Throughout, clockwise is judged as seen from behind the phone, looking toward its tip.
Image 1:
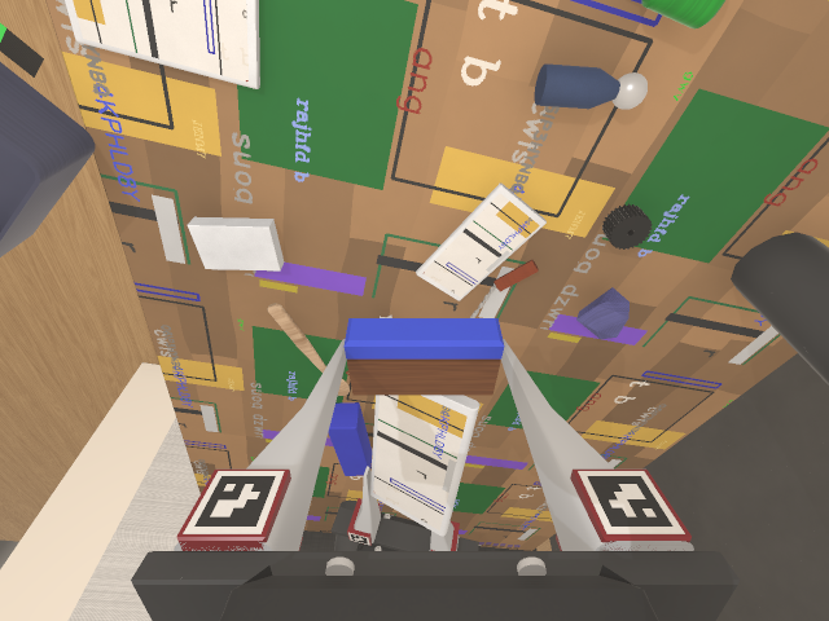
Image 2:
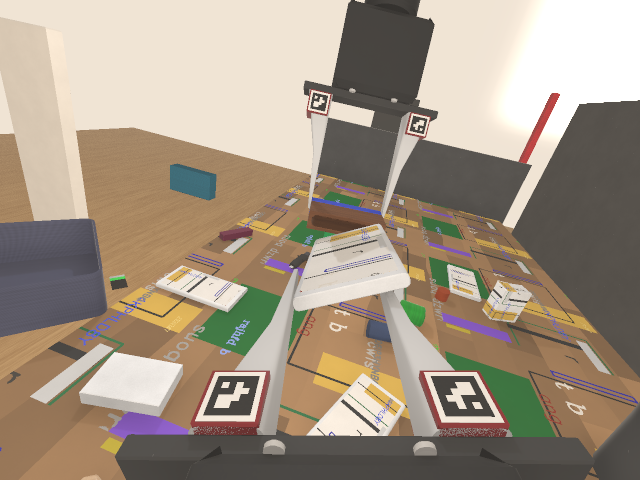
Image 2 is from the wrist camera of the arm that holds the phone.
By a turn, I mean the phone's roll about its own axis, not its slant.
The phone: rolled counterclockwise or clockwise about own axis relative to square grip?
counterclockwise
